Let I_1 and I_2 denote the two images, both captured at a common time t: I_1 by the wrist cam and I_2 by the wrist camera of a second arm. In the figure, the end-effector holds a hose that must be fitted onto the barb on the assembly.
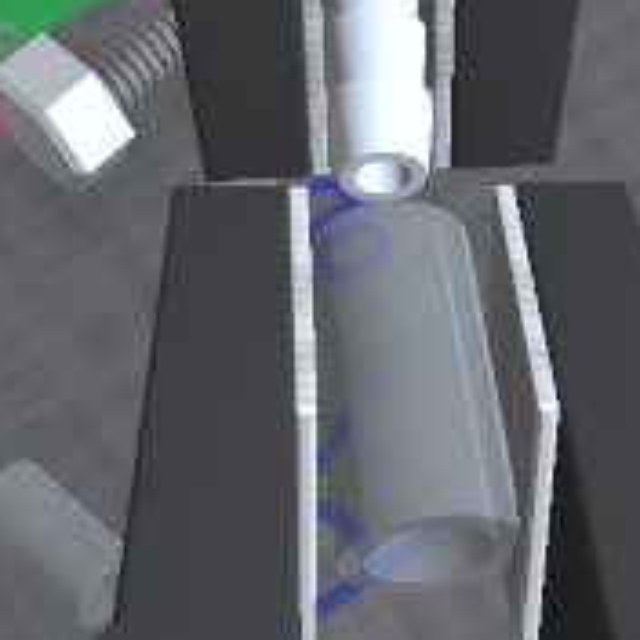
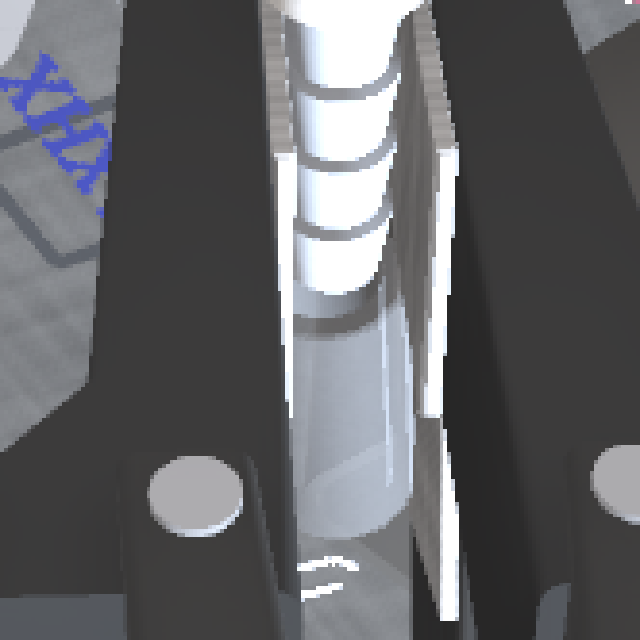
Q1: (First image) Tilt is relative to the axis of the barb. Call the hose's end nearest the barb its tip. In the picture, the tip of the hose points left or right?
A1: left
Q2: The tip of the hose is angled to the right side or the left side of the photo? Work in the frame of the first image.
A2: It is angled to the left side.
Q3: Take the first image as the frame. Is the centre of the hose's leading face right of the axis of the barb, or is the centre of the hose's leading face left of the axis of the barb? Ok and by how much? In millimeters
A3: 0.5 mm left
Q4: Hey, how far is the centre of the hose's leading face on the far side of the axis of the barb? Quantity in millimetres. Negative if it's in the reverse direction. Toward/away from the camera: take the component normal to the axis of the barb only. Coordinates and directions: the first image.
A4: 2.7
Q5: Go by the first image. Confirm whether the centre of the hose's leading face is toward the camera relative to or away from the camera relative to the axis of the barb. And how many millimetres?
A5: 2.7 mm away
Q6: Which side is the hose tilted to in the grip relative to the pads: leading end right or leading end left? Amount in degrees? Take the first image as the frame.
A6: 5.1 degrees left
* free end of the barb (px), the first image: (383,177)
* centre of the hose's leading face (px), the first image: (382,246)
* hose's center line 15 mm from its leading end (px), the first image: (409,419)
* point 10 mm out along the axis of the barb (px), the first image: (391,287)
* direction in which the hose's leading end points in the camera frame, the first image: [-0.11, -0.79, 0.60]
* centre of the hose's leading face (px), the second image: (323,271)
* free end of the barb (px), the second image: (331,257)
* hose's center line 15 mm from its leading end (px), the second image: (332,392)
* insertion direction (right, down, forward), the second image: [-0.01, -0.81, -0.59]
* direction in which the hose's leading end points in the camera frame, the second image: [-0.08, -0.80, -0.59]
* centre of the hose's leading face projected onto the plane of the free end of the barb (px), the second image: (324,231)
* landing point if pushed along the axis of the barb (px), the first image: (379,196)
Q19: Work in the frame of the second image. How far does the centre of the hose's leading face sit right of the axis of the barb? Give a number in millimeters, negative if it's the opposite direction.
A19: -0.6
